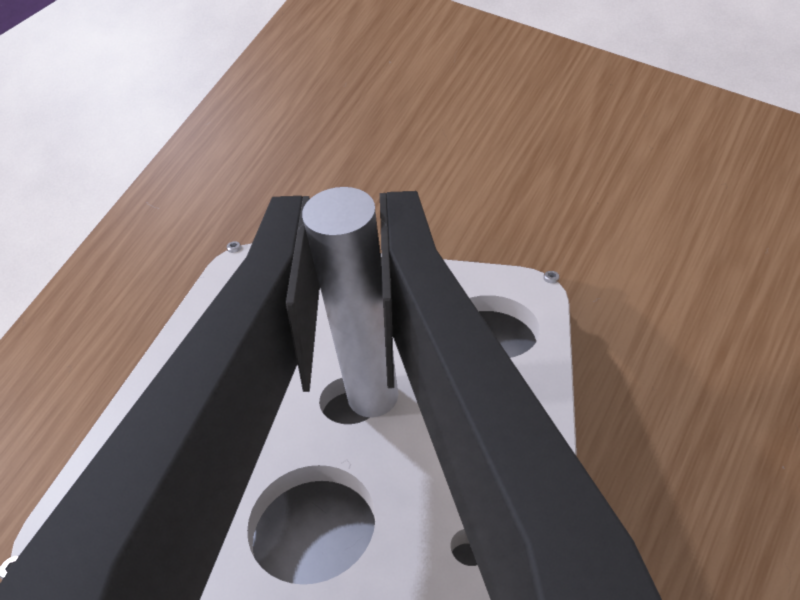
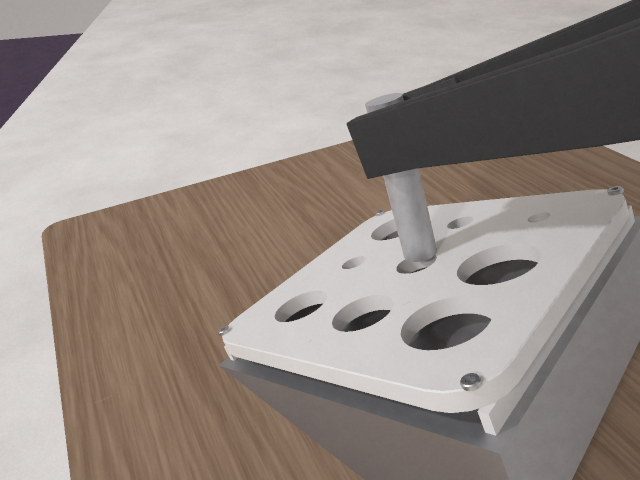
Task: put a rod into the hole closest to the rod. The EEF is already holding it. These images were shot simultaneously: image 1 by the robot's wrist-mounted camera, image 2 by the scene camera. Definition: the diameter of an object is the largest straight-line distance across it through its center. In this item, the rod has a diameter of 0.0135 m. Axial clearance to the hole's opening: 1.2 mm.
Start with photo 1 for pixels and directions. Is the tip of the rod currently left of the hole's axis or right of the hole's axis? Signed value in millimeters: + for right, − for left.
6
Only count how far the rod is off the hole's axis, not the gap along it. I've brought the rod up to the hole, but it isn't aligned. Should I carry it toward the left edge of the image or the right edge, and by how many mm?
The left edge, 6 mm
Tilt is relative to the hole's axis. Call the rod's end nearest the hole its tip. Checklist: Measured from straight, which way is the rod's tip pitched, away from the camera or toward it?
The tip is pitched 8° away from the camera.
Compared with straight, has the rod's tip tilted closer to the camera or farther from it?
Farther from the camera.
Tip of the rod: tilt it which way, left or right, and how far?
4° to the left
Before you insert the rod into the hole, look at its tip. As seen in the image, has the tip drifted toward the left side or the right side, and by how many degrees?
The right side, 4 degrees
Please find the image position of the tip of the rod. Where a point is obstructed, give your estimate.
[373, 394]
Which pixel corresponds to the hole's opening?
[350, 399]
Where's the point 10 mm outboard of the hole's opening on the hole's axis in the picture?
[347, 373]
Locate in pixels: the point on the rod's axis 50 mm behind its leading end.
[348, 261]
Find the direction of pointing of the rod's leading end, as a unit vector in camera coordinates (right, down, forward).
[0.07, 0.66, 0.75]
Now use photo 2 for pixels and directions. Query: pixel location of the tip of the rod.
[420, 253]
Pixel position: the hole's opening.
[416, 262]
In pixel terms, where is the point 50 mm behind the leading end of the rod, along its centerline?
[392, 135]
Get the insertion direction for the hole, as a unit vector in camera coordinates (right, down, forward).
[0.38, 0.88, 0.29]
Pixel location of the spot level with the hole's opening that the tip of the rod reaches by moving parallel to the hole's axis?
[421, 255]
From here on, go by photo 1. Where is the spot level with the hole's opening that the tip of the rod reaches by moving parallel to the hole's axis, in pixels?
[373, 397]
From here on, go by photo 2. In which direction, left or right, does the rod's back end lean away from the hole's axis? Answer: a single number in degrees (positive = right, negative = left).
6
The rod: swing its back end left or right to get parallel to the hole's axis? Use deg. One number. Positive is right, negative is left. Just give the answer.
-6
